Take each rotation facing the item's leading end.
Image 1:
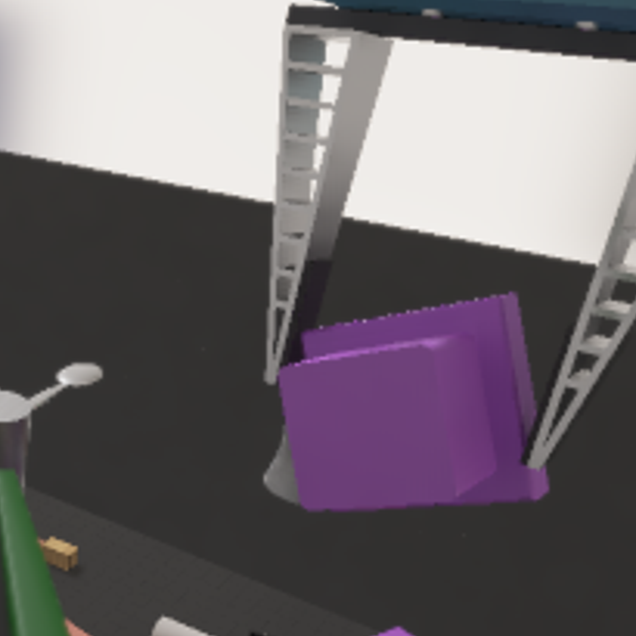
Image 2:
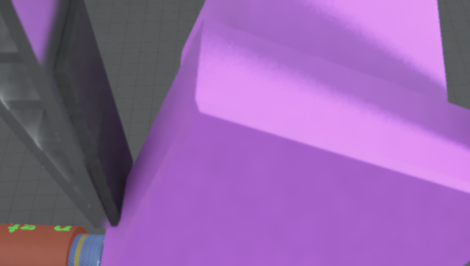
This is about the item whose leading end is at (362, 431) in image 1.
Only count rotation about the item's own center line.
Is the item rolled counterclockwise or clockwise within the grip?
counterclockwise
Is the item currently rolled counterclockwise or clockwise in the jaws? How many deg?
26° counterclockwise
